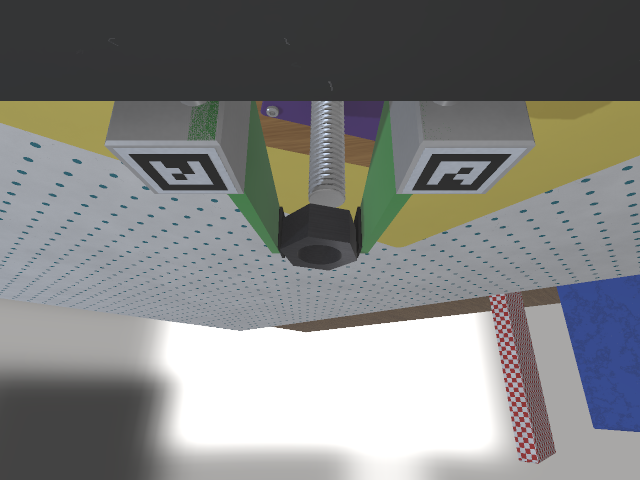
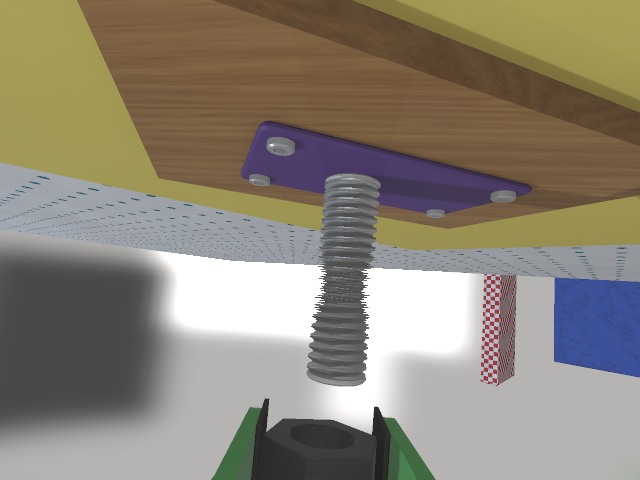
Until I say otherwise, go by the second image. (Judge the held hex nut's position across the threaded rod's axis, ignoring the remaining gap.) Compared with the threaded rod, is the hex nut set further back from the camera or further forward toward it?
Further forward
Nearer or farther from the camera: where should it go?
farther
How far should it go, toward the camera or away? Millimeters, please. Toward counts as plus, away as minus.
-4.3 mm
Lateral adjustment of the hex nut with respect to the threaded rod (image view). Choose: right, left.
Right
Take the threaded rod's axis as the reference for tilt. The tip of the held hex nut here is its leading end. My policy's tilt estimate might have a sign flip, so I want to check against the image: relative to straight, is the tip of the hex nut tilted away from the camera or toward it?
The tip is tilted away from the camera.
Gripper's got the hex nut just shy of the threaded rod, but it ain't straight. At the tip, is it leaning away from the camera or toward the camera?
Away
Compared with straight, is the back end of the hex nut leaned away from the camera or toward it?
Toward the camera
